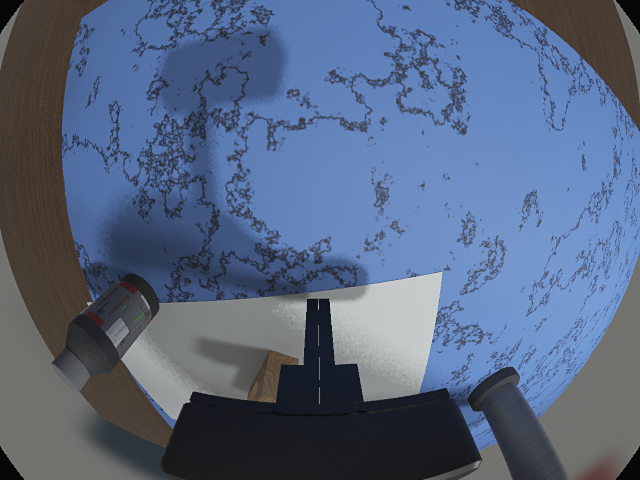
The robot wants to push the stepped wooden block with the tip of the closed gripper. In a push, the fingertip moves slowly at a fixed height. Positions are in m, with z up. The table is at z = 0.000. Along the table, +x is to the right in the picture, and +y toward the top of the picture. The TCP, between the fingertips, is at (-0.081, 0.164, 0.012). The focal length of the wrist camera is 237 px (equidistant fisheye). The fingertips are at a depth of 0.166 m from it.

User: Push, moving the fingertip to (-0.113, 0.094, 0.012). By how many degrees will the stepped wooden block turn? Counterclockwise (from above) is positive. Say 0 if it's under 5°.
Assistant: 0
